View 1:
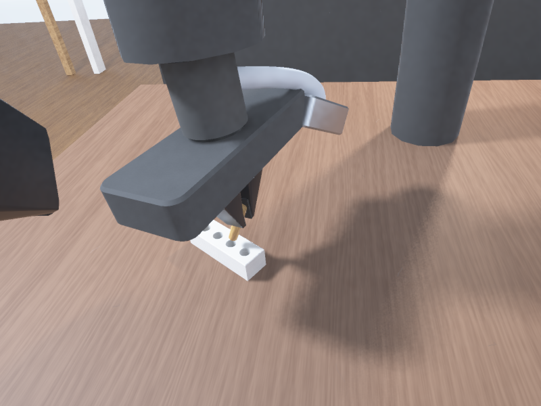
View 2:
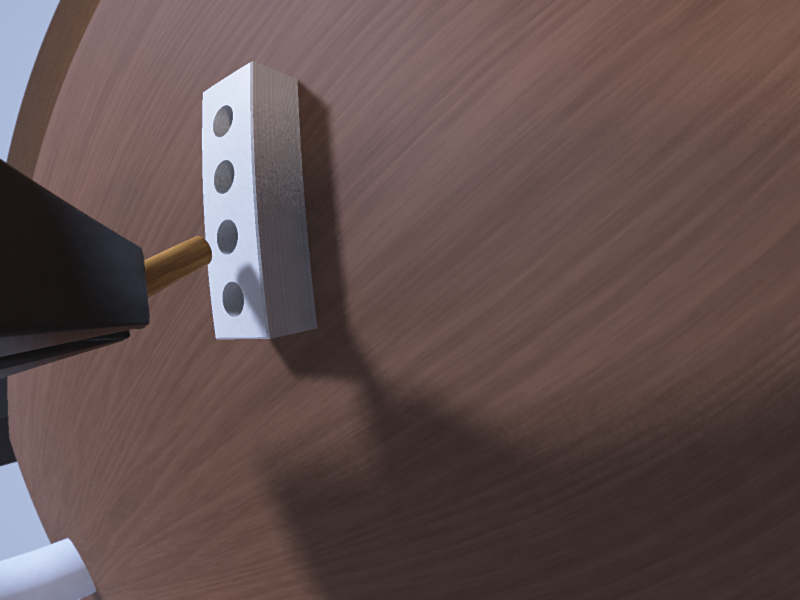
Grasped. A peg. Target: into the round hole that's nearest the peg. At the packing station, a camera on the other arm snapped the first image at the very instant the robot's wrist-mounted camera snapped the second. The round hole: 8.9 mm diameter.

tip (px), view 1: x=233, y=237
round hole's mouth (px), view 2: x=227, y=237
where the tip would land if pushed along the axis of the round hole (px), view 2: x=229, y=250
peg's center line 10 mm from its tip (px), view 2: x=170, y=266

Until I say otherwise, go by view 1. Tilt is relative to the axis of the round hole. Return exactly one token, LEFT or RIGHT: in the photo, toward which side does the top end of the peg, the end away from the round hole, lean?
RIGHT

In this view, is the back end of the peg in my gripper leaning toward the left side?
No
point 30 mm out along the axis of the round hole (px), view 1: x=225, y=215
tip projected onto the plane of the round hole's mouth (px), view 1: x=234, y=245

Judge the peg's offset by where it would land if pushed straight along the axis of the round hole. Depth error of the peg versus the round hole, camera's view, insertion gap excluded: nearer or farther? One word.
nearer

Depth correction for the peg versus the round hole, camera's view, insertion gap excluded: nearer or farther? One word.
farther
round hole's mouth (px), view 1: x=231, y=243
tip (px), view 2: x=201, y=250
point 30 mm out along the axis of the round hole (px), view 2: x=117, y=236

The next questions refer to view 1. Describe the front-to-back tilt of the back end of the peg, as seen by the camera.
Leaning toward the camera

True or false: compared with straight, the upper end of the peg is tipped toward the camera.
True
